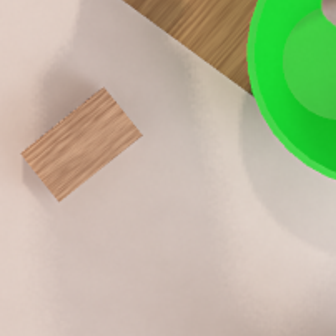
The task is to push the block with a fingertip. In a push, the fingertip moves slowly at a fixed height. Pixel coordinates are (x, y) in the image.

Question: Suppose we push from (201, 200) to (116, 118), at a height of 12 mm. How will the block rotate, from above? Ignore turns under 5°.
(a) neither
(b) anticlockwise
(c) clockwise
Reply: b
